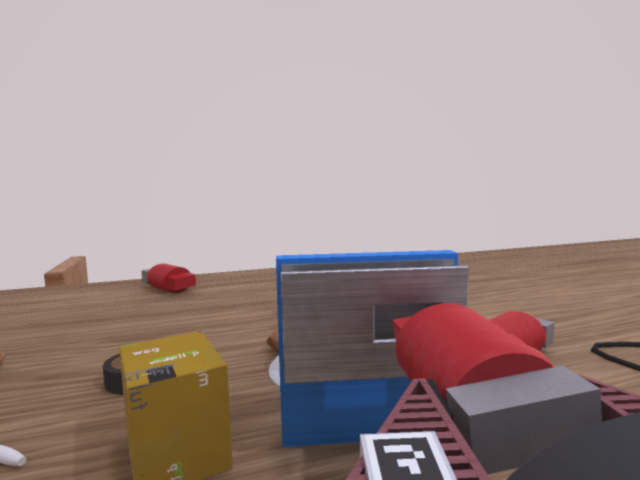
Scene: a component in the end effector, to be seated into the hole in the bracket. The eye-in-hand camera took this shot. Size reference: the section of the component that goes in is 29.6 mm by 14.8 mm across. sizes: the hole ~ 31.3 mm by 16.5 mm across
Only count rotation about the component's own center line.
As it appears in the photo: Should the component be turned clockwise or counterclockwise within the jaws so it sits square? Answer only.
Clockwise

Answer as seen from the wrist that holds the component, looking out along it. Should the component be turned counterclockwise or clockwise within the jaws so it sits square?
Clockwise

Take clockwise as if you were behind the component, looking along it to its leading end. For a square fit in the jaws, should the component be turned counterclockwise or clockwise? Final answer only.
Clockwise
